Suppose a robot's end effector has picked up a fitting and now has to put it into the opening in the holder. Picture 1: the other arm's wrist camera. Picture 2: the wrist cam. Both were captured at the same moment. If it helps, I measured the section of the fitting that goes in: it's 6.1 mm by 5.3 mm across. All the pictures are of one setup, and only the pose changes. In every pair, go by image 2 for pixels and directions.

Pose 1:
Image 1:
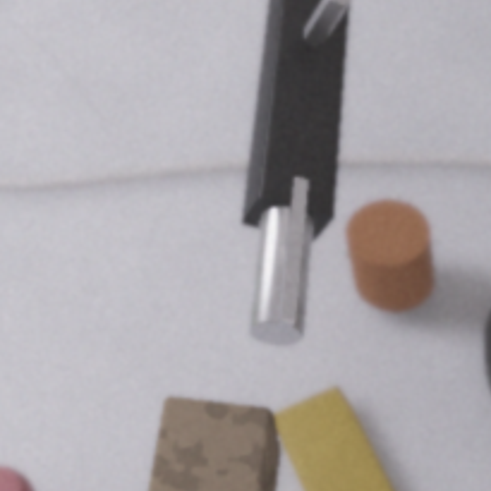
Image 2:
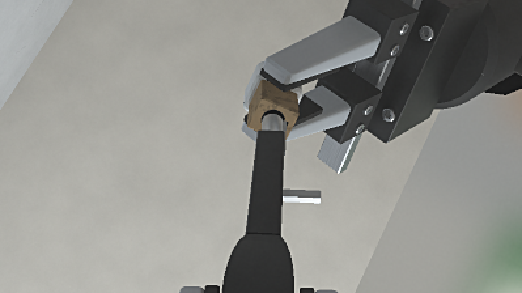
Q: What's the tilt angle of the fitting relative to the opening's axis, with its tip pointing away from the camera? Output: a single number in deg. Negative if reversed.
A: -1

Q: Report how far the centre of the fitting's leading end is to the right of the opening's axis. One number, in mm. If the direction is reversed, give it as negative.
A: 0

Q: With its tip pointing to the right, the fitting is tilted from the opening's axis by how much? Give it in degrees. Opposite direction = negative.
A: 2

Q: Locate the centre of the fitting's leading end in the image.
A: (272, 122)

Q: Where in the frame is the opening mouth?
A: (273, 120)

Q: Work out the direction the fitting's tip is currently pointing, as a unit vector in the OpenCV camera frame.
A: [0.03, -0.33, 0.94]

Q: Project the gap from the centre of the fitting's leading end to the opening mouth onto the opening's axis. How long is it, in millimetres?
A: 9 mm

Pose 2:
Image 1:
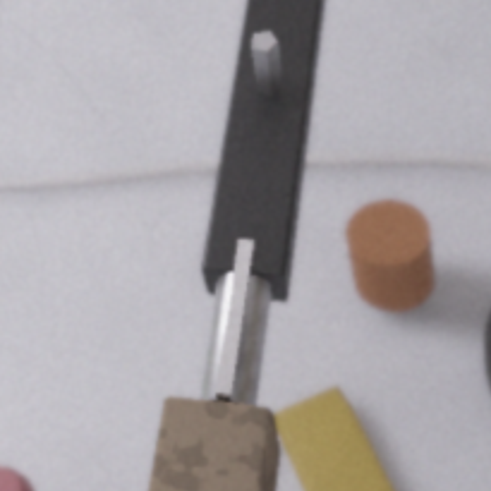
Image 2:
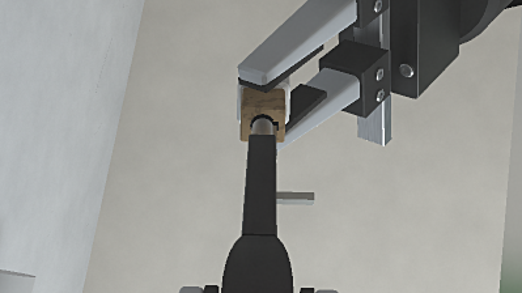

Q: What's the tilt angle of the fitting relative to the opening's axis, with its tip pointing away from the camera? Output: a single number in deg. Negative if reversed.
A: 0

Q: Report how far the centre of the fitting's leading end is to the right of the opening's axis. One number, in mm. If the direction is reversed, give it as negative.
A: 0

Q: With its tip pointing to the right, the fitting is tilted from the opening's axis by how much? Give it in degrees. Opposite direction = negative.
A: 0

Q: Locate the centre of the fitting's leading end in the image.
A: (262, 127)

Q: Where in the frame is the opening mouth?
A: (262, 125)

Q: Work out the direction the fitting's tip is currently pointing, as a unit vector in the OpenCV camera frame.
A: [0.00, -0.31, 0.95]

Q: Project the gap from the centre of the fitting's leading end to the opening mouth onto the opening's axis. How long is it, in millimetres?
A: 1 mm

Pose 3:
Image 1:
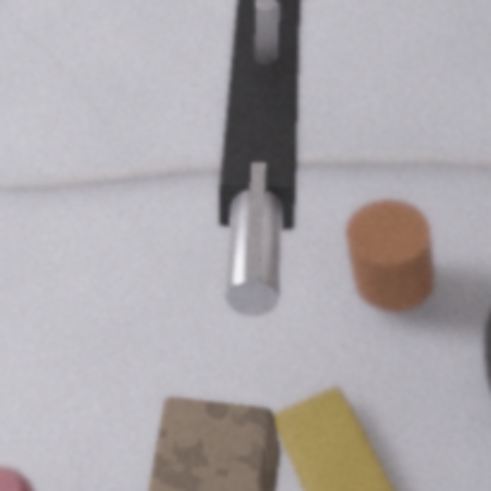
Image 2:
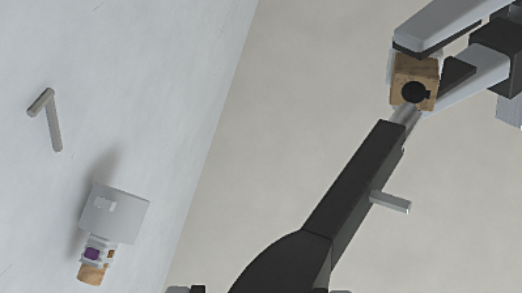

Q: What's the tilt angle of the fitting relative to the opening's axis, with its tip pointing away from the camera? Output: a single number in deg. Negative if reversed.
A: -4

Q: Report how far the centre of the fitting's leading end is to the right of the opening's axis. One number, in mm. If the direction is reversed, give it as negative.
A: -1

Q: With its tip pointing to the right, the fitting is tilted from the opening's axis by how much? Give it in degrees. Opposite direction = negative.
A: 17

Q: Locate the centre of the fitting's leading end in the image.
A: (408, 111)

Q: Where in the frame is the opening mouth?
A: (413, 92)

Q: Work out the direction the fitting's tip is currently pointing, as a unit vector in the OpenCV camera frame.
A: [0.47, -0.39, 0.79]

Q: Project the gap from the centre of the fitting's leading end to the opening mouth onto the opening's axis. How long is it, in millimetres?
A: 12 mm

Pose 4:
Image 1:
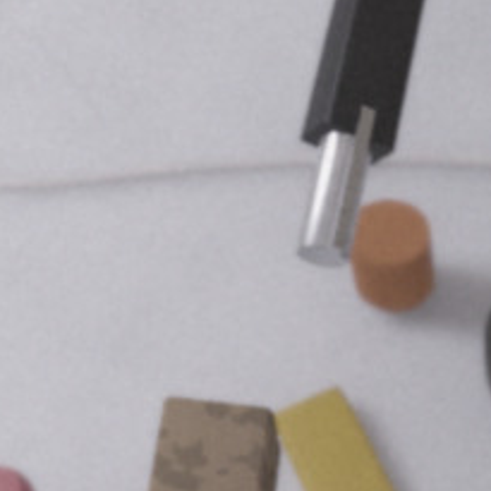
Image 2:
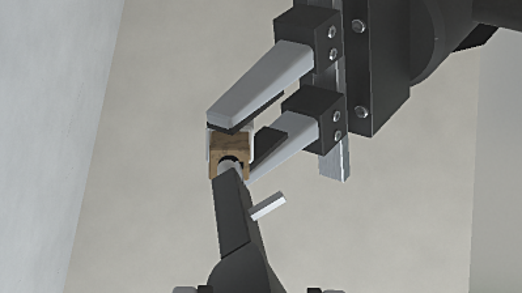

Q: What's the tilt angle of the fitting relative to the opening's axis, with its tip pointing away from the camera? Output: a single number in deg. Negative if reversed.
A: 6

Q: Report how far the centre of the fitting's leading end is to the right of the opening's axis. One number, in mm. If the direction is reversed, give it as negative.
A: 0

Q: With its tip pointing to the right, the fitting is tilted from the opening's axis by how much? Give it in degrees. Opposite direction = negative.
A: -5

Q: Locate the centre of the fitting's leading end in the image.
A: (227, 169)

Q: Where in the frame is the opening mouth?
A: (229, 165)

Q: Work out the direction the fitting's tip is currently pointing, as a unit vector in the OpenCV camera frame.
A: [-0.13, -0.15, 0.98]

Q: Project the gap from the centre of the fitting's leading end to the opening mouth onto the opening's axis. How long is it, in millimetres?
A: 17 mm
